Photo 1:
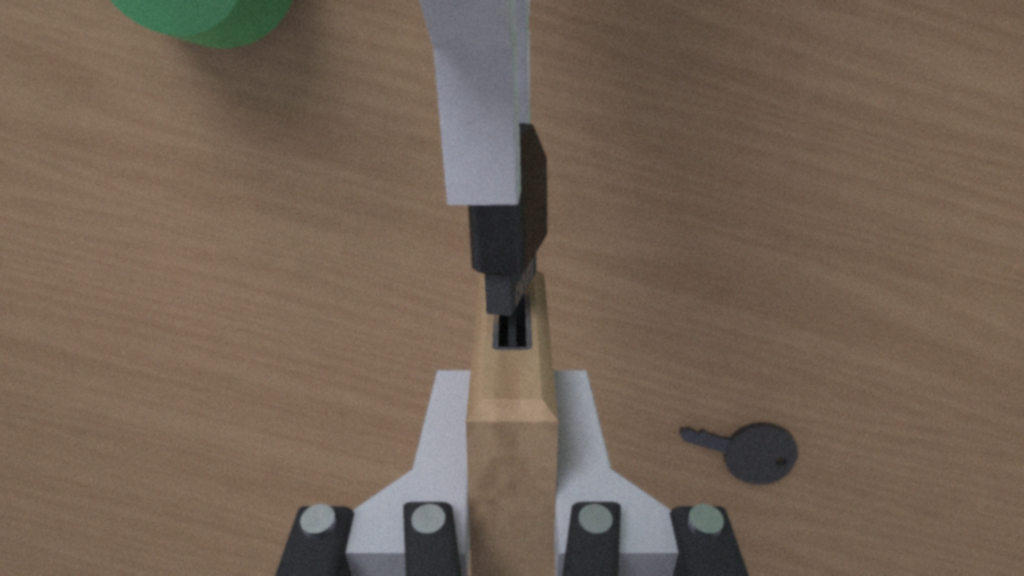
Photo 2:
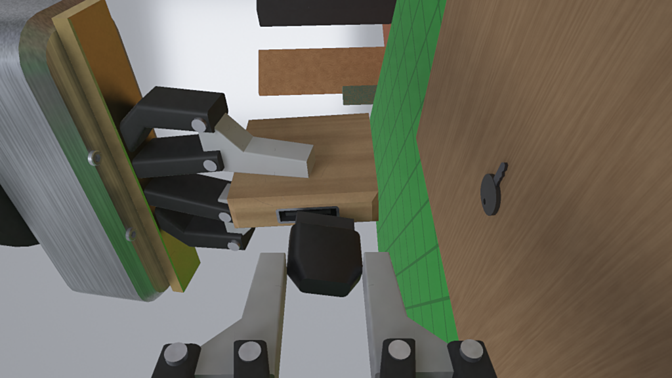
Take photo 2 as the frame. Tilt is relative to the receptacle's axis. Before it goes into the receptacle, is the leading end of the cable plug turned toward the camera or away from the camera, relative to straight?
away

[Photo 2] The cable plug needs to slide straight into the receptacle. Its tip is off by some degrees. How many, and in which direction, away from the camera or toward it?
2 degrees, away from the camera.

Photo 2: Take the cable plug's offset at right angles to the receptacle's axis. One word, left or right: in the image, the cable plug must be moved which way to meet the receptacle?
left

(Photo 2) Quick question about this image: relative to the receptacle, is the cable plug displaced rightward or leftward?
It's displaced rightward.

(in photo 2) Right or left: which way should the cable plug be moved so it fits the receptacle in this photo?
left

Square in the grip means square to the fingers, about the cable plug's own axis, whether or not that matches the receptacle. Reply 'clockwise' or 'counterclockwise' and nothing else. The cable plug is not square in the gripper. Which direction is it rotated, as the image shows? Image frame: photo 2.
clockwise

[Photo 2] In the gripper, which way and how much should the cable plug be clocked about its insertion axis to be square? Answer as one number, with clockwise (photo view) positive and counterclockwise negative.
-11°

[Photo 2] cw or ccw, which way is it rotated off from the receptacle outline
cw

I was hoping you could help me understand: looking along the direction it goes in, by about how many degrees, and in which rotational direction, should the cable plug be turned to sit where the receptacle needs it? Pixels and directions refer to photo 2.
15° counterclockwise
